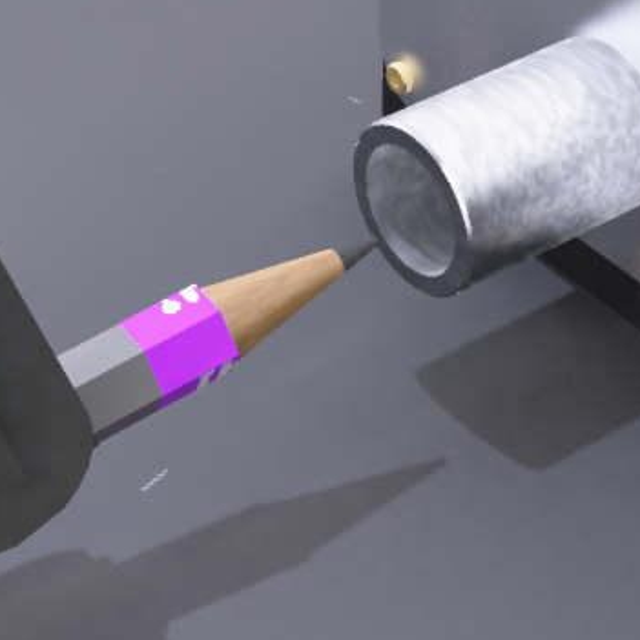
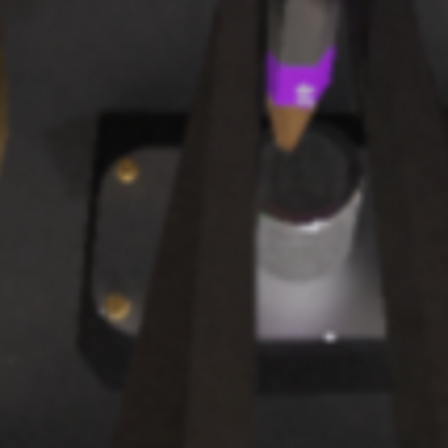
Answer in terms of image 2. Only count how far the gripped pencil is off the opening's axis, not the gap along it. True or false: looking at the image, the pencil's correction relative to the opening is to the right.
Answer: True

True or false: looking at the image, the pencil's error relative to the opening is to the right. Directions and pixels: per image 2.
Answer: False

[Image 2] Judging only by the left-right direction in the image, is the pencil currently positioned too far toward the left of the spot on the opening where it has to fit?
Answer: Yes

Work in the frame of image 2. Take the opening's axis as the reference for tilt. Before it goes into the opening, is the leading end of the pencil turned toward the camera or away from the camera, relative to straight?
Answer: toward

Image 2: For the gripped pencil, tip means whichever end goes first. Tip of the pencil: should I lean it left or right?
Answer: Right.

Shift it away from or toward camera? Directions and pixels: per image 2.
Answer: Away
